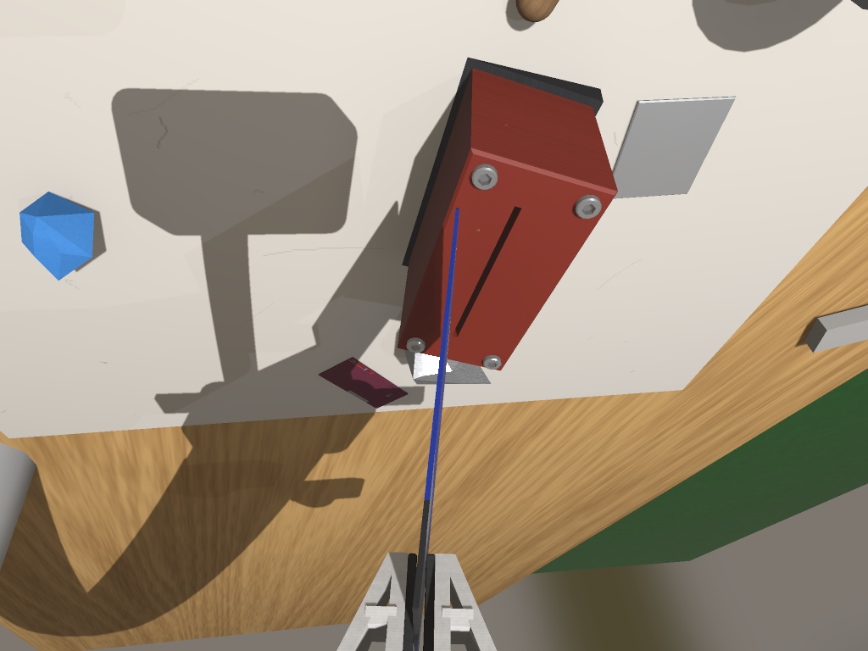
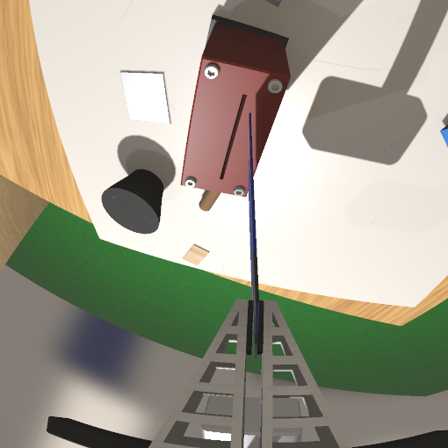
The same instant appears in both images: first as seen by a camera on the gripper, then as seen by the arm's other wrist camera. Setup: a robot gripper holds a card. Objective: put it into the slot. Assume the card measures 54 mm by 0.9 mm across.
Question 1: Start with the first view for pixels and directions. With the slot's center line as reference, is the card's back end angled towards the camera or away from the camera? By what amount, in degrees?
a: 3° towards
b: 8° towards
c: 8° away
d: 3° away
d

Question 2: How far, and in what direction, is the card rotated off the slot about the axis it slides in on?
14 degrees counterclockwise

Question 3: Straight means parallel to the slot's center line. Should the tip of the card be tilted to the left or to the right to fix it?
The tip should be tilted to the left.

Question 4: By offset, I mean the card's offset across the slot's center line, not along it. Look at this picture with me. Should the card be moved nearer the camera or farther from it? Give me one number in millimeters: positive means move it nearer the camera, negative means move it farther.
-6 mm

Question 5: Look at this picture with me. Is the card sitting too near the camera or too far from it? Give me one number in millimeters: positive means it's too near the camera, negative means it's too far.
+6 mm

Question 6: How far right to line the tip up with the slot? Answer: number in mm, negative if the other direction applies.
9

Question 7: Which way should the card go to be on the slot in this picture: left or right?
right

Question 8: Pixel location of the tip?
(451, 284)

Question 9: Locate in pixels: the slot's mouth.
(482, 280)

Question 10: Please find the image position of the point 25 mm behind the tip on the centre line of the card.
(444, 357)

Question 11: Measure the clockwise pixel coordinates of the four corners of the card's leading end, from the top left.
(455, 211), (459, 212), (448, 340), (446, 339)

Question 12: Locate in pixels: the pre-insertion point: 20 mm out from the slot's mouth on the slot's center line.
(482, 331)

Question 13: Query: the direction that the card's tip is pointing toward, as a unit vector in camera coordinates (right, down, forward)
[0.09, -0.78, 0.62]

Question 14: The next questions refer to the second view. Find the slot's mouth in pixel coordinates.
(231, 141)

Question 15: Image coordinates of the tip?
(249, 160)

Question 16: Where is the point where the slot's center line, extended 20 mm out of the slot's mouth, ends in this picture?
(228, 169)

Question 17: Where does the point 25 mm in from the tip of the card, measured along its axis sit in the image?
(250, 198)

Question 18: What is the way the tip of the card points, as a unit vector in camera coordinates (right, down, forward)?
[-0.06, -0.66, 0.75]

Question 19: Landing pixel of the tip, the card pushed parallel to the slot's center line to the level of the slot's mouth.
(249, 149)

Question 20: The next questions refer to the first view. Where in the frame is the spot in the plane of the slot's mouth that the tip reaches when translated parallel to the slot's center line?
(452, 265)

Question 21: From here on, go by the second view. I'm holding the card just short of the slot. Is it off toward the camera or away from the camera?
It's off away from the camera.

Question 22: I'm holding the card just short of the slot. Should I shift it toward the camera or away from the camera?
I should shift it toward the camera.

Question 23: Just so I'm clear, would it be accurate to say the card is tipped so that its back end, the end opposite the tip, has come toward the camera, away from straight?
Yes

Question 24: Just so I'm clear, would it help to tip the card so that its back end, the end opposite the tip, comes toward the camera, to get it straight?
No
